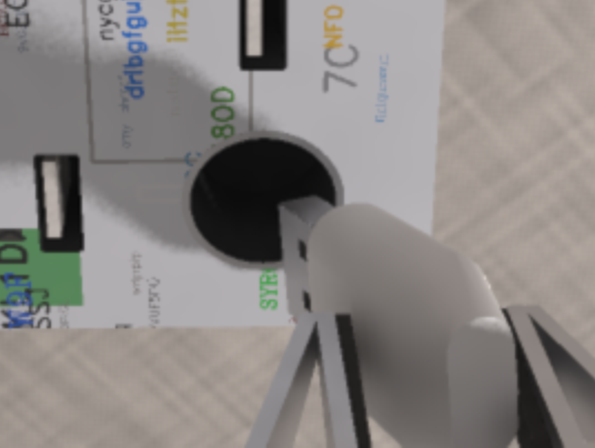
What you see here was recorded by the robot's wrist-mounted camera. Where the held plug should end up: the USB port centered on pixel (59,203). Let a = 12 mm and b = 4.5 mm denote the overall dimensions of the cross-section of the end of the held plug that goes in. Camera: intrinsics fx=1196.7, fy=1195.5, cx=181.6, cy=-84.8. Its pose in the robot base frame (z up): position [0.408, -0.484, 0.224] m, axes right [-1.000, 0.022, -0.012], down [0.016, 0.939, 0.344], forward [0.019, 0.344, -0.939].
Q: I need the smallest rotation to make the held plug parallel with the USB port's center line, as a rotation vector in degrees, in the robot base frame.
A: [-17, 20, 0]

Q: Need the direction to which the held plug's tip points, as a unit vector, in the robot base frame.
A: [0.33, 0.29, -0.90]

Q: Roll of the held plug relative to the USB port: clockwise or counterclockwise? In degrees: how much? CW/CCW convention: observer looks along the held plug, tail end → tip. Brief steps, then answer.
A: Across its tip, its midline runs from (297, 198) to (306, 309)
Matched to the USB port, that would run from (298, 198) to (305, 309)
So it's rolled about 1° counterclockwise
Answer: Counterclockwise, 1 degree

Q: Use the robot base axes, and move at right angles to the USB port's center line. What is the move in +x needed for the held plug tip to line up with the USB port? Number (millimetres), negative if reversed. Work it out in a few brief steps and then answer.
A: Move right ≈ -26.0 mm, along [-1.00, 0.04, 0.00]
Move away from the camera ≈ -2.9 mm, along [0.04, 1.00, 0.00]
x: -26.0 × -1.0 + -2.9 × 0.04 = 25.9 mm
Answer: 25.9

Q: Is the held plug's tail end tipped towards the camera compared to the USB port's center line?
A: Yes

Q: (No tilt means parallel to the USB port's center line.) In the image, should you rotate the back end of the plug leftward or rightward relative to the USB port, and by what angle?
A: Leftward, 19°

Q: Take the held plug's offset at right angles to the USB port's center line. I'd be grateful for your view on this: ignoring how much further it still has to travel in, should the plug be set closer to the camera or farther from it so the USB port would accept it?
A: closer

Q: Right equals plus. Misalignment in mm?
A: 26.0 mm

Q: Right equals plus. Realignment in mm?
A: -26.0 mm

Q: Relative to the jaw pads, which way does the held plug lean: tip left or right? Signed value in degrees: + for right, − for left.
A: -20

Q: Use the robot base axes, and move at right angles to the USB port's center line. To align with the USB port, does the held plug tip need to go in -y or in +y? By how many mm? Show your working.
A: Move right ≈ -26.0 mm, along [-1.00, 0.04, 0.00]
Move away from the camera ≈ -2.9 mm, along [0.04, 1.00, 0.00]
y: -26.0 × 0.04 + -2.9 × 1.0 = -3.9 mm
Answer: -y, 3.9 mm

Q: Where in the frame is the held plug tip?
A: (302, 254)

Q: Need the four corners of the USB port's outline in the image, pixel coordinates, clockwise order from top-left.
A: (32, 154), (79, 153), (84, 252), (40, 252)

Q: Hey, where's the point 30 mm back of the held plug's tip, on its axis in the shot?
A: (453, 365)

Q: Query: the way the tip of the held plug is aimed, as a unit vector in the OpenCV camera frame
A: [-0.32, -0.04, 0.95]

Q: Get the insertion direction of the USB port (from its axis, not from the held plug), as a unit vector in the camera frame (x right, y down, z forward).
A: [0.01, -0.34, 0.94]

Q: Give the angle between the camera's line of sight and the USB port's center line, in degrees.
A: 34 degrees

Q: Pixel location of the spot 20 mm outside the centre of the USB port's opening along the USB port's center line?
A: (35, 327)

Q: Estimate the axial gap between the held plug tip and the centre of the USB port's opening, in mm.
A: 3.8 mm

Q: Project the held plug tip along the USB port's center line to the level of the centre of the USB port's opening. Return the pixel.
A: (299, 232)

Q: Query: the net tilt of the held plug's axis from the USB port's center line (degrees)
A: 26 degrees
